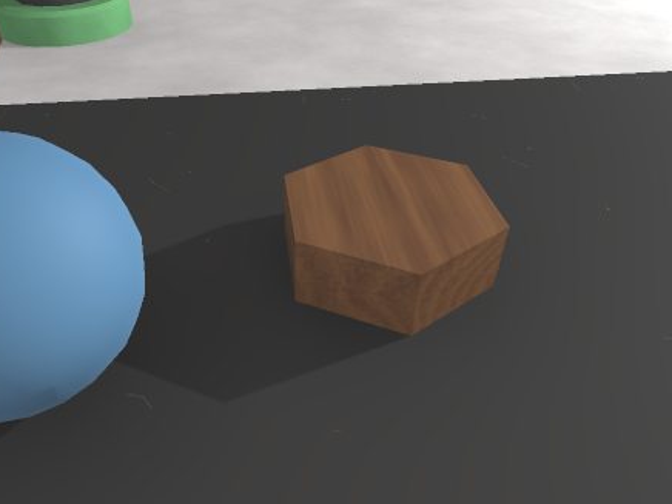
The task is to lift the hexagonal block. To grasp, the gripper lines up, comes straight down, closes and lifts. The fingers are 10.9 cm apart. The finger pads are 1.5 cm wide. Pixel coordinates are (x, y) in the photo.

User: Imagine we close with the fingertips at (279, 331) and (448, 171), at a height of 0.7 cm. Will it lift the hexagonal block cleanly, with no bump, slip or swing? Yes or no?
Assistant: Yes
